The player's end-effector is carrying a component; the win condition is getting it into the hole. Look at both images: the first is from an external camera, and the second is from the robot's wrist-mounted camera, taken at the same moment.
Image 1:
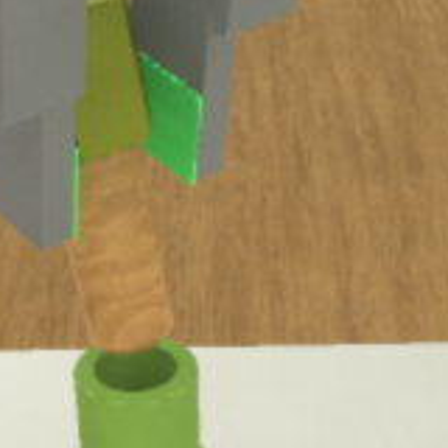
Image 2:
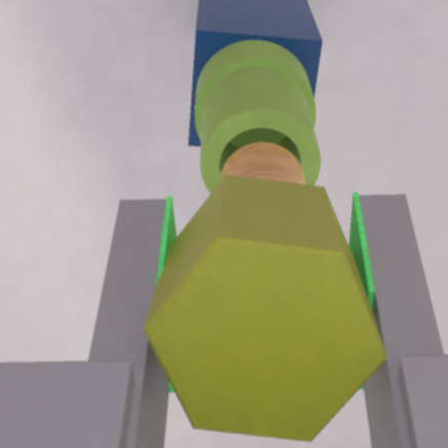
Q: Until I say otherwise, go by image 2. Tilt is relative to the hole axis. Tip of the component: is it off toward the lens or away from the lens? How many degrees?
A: Away from the lens, 12.1°
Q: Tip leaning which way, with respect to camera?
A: Away from the camera.
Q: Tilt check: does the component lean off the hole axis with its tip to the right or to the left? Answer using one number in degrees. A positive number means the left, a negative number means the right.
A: -1.3
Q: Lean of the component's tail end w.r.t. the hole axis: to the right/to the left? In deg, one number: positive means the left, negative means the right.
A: 1.3
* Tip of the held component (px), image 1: [133, 338]
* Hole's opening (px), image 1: [135, 367]
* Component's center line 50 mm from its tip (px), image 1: [82, 120]
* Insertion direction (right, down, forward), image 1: [0.04, 0.84, 0.55]
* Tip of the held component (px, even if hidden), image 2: [262, 180]
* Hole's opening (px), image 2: [260, 165]
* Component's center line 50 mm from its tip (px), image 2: [264, 270]
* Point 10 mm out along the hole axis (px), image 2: [262, 186]
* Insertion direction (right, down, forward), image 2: [-0.04, -0.47, 0.88]
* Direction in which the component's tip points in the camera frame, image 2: [0.00, -0.28, 0.96]
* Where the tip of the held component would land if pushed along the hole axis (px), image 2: [260, 165]
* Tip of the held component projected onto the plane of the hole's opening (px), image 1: [135, 367]
